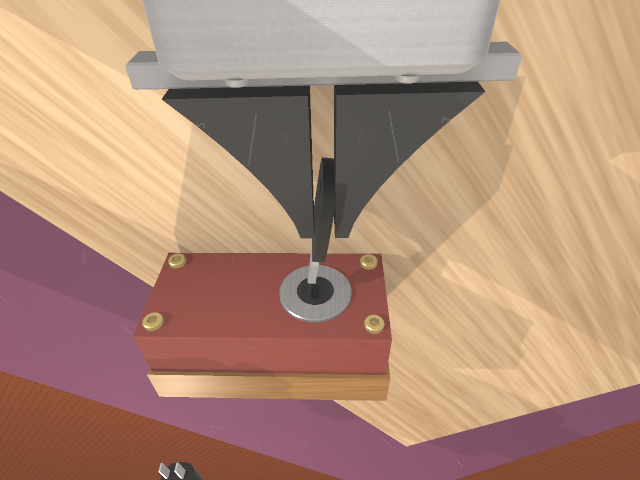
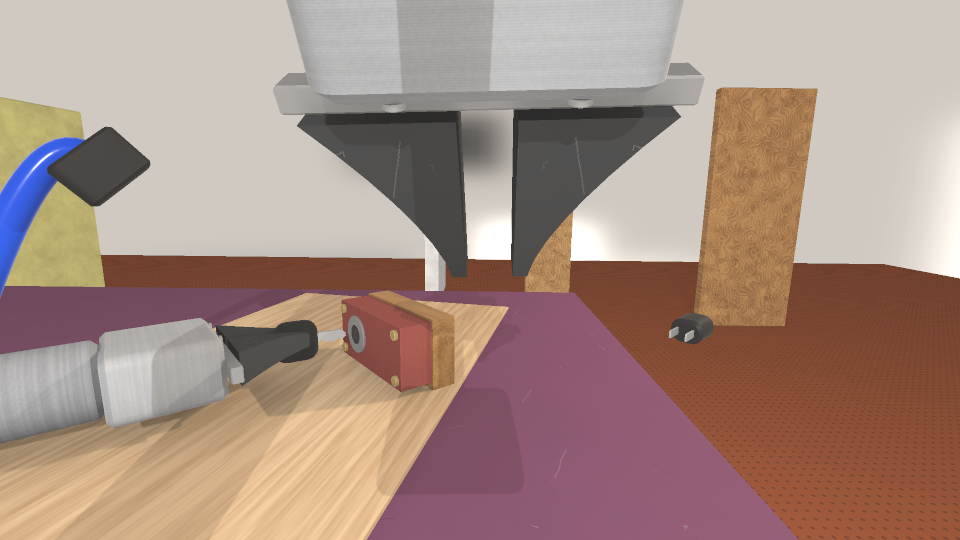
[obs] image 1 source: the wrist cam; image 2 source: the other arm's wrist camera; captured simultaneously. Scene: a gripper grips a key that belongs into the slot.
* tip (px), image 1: (311, 281)
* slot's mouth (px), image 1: (315, 290)
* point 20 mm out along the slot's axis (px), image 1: (313, 250)
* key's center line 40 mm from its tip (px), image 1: (326, 187)
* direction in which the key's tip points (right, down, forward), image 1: [-0.12, 0.74, 0.66]
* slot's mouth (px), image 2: (355, 334)
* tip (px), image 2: (345, 333)
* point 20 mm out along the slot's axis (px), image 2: (327, 340)
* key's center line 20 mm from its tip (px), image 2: (314, 338)
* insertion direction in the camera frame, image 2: [0.78, -0.10, 0.62]
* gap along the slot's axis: 8 mm
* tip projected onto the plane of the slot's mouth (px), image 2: (355, 331)
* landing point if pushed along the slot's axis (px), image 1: (311, 295)
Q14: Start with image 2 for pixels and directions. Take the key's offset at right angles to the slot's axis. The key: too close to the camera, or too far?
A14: Too close
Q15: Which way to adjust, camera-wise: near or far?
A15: Far.
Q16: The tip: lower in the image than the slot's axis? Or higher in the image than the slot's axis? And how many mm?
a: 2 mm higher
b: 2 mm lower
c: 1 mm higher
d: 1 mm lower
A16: a
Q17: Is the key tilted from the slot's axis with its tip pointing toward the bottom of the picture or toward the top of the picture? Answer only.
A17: down
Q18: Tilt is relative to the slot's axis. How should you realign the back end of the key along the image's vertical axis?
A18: Tilt it down
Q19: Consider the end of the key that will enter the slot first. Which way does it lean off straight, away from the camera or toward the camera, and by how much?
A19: Toward the camera, 8°
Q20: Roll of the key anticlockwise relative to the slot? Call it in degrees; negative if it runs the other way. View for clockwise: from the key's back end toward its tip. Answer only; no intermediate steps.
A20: 2
